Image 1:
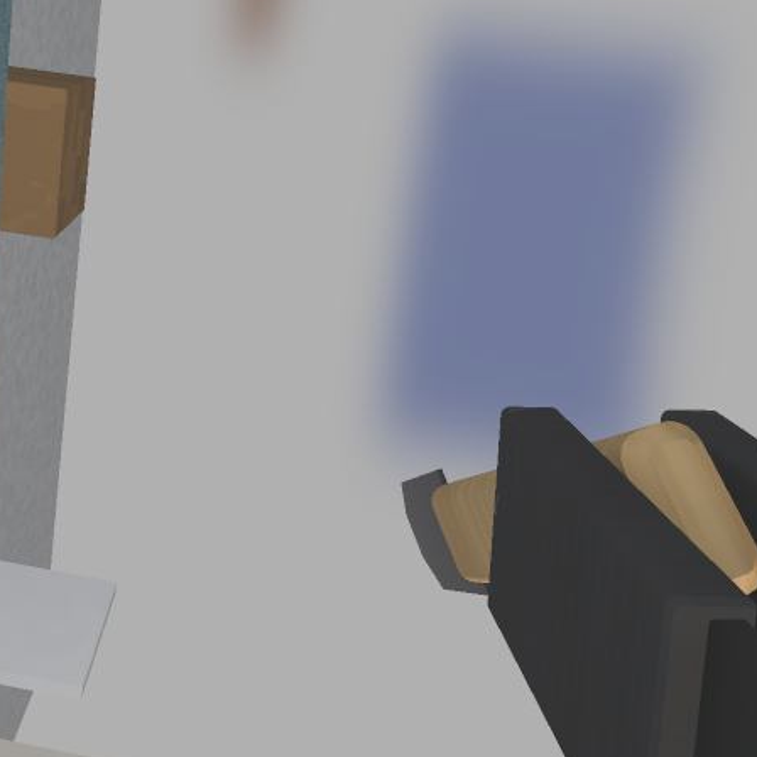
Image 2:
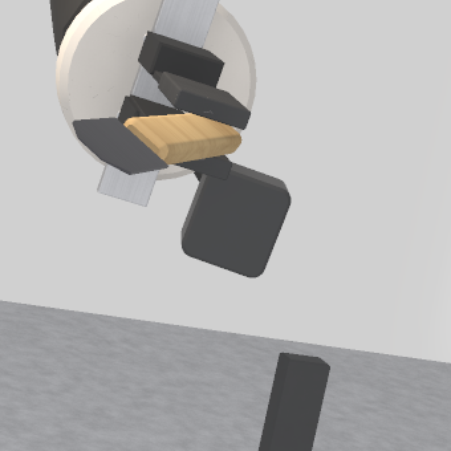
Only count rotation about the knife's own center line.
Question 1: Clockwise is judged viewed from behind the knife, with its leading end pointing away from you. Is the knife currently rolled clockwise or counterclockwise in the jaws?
Counterclockwise

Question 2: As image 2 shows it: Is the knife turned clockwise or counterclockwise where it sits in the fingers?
Clockwise
